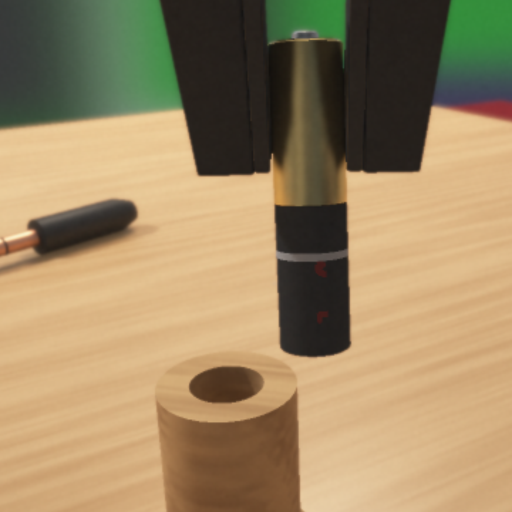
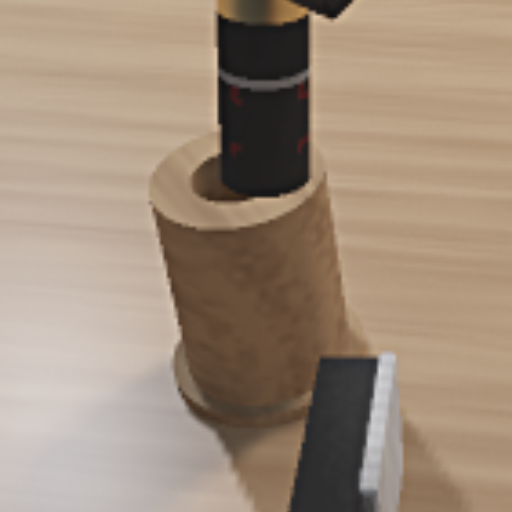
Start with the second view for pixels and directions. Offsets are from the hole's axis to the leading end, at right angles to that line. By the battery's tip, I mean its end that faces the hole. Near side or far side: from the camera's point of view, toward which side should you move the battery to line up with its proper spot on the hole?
Far side
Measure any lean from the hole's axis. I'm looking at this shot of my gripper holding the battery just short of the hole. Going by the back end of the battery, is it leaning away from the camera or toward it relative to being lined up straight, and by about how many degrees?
Away from the camera, 7°
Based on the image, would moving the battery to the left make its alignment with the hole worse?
No
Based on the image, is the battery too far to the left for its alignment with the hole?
No
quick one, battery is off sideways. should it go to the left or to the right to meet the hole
to the left
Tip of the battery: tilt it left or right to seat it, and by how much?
Right by 8°
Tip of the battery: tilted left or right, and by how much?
Left by 8°
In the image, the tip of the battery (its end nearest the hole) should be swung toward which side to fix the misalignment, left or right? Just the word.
right
